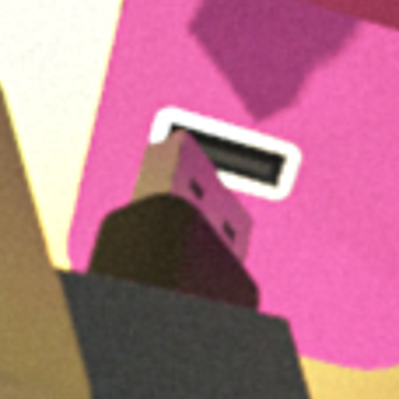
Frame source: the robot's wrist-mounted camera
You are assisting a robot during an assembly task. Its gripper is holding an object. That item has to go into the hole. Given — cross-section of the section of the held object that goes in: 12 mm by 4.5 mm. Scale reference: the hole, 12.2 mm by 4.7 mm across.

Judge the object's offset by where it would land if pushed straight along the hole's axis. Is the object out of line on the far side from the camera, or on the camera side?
On the camera side, 3 mm.
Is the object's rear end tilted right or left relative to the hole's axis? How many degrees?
Left, 2 deg
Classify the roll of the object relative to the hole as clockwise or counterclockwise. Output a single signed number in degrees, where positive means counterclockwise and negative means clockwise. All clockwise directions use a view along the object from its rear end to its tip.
-43
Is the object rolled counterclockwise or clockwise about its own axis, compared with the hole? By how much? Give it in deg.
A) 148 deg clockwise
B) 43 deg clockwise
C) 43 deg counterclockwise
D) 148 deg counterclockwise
B
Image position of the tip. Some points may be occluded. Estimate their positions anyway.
[201, 182]
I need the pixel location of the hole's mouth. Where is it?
[224, 154]
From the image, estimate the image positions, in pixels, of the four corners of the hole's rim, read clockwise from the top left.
[169, 118], [289, 153], [277, 189], [159, 155]
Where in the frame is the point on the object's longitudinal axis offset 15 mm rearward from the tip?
[177, 281]
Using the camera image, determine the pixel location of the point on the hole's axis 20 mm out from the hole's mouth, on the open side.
[202, 277]
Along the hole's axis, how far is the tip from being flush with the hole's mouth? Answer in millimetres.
10 mm
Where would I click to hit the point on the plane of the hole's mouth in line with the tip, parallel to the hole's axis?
[212, 122]
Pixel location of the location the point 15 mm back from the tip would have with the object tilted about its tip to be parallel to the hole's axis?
[182, 279]
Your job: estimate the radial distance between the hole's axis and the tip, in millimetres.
4 mm
